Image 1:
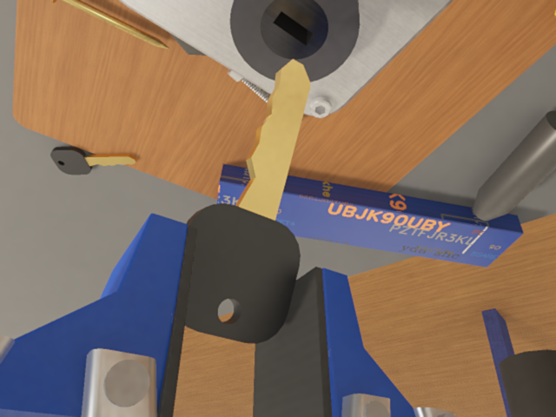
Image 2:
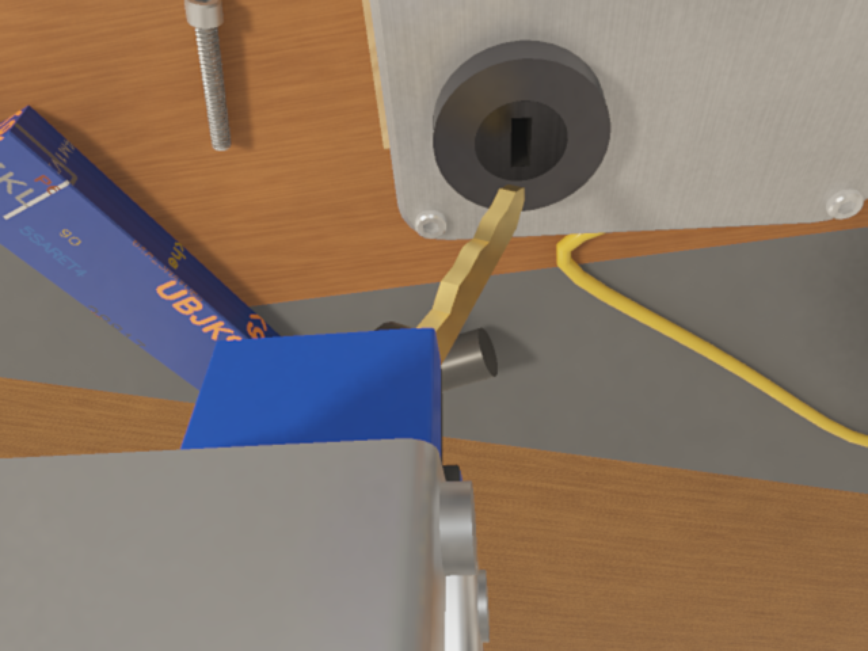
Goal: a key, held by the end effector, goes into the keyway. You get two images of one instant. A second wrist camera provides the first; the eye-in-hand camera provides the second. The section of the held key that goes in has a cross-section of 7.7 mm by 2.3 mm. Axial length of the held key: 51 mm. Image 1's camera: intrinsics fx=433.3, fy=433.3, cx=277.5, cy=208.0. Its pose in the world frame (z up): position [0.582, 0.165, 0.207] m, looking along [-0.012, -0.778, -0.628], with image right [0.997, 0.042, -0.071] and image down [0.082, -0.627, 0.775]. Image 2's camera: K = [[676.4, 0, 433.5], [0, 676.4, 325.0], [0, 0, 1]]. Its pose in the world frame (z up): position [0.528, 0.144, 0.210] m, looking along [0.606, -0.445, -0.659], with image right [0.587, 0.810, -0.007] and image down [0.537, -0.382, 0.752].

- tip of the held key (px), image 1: (295, 64)
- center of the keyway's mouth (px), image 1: (294, 28)
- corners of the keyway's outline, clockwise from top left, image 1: (281, 10), (315, 35), (306, 45), (272, 22)
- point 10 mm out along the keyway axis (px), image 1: (291, 56)
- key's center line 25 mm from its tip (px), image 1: (261, 185)
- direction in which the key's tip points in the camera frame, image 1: [0.25, -0.94, 0.25]
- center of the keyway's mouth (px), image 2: (520, 142)
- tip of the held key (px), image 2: (516, 192)
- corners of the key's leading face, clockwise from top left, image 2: (508, 184), (523, 187), (524, 200), (508, 196)
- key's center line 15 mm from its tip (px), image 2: (473, 266)
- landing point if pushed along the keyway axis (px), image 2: (511, 153)
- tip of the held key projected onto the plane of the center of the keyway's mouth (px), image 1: (297, 38)

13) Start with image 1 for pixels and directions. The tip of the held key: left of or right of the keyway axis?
right

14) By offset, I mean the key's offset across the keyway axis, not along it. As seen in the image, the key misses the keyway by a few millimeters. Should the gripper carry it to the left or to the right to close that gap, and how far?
To the left, 1 mm

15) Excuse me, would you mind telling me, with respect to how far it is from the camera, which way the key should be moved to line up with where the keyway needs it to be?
Nearer the camera

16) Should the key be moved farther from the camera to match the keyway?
No

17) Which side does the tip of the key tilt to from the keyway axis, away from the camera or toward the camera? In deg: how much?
24° toward

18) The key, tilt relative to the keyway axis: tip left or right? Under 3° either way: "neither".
right

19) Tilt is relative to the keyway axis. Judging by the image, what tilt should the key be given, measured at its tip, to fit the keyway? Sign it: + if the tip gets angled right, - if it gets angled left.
-10°

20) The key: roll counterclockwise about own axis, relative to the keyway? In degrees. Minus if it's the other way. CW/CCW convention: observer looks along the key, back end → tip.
2

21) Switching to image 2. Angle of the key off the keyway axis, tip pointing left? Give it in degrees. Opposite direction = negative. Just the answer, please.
-26

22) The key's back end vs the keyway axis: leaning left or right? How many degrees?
26° left
